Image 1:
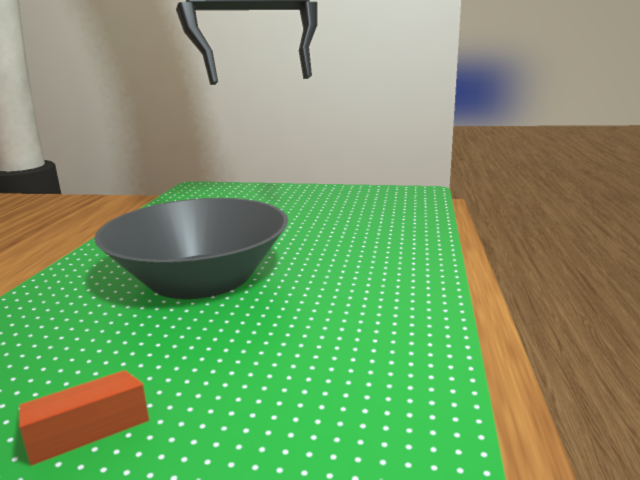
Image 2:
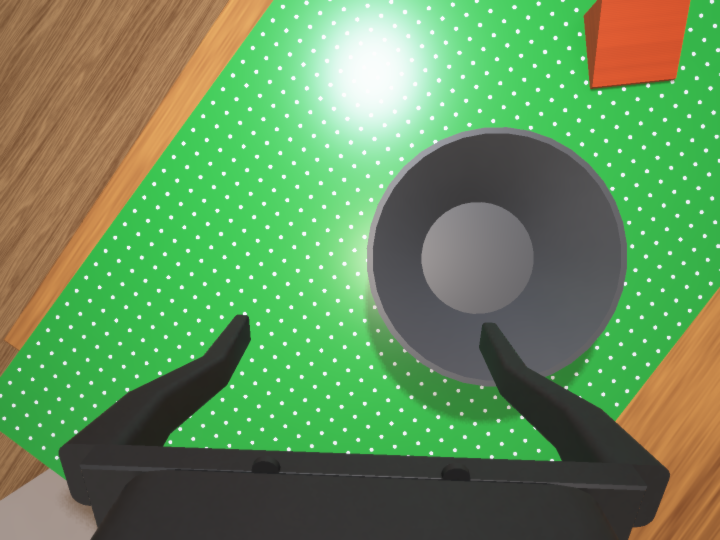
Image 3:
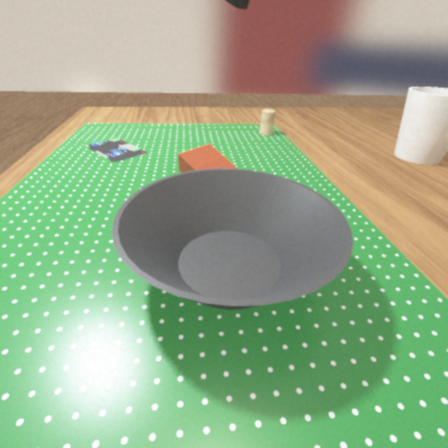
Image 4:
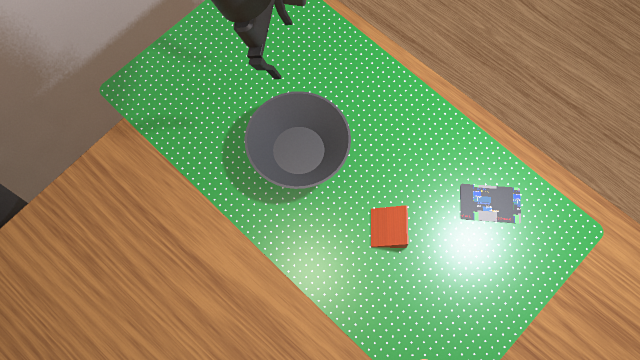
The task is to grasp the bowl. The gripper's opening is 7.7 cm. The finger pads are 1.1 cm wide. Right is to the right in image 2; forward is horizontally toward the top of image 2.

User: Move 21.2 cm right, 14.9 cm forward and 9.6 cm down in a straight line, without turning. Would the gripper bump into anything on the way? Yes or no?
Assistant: No
